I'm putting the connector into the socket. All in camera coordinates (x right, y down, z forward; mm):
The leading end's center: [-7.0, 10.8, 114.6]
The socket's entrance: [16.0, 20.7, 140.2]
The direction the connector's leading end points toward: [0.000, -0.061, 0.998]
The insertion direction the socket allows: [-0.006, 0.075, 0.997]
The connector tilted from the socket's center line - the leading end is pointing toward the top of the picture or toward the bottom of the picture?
Up
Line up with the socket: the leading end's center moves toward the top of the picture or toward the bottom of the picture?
Down
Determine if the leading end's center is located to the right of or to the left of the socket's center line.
Left
